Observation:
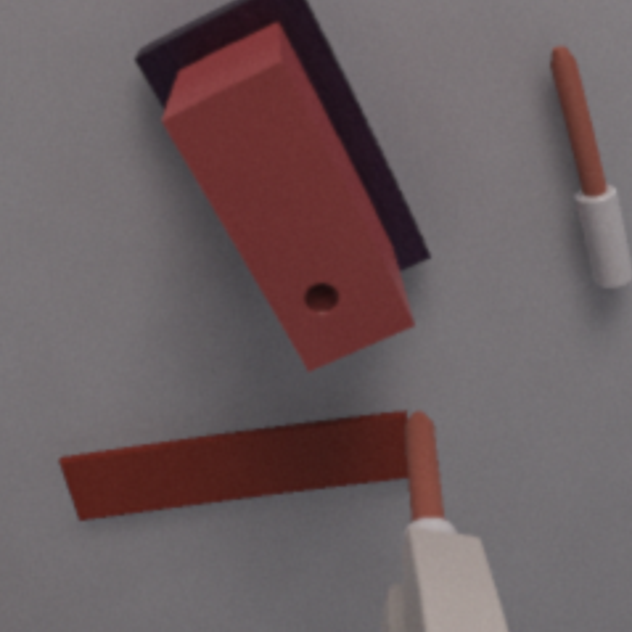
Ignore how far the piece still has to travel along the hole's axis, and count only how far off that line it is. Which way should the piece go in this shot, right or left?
It should go left.

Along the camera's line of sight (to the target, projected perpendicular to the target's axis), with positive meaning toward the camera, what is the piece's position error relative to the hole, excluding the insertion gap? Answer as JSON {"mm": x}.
{"mm": -28}

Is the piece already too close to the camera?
No

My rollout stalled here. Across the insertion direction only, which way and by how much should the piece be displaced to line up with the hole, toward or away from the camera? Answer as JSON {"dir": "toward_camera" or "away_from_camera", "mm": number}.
{"dir": "toward_camera", "mm": 28}

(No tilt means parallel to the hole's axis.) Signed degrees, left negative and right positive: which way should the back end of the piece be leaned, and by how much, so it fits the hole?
+5°

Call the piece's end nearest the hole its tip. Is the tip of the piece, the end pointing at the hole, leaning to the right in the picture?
Yes

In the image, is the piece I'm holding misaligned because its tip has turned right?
Yes
